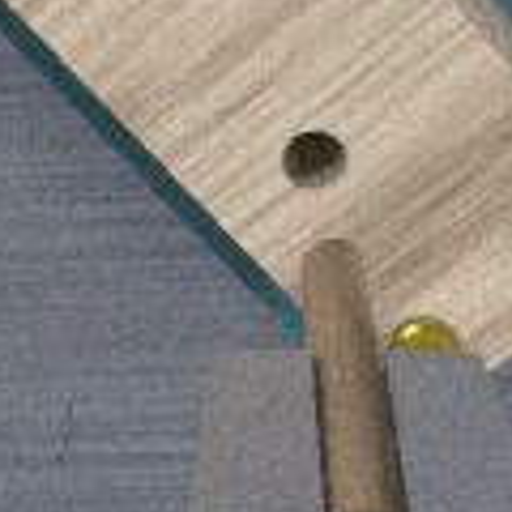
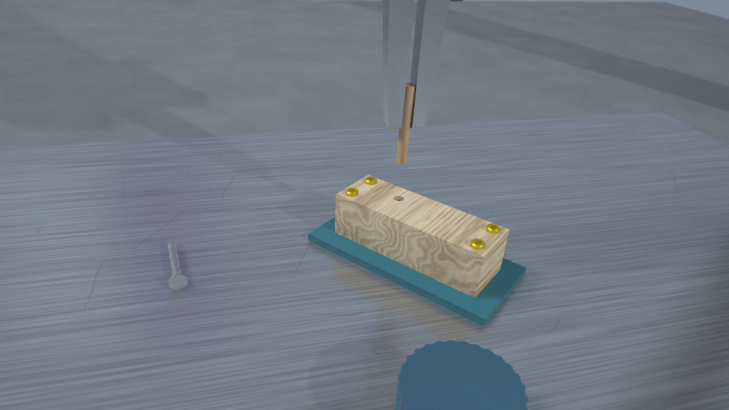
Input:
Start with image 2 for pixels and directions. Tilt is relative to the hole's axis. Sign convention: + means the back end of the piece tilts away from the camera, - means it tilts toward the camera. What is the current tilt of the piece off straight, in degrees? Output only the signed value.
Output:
-2
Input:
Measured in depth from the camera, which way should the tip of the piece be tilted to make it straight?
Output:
Toward the camera
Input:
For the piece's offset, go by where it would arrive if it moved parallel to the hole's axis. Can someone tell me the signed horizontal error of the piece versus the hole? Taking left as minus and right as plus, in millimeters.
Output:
-0.6 mm
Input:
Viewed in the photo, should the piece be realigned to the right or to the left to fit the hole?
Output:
Right
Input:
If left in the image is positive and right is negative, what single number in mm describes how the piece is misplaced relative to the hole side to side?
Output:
+0.6 mm
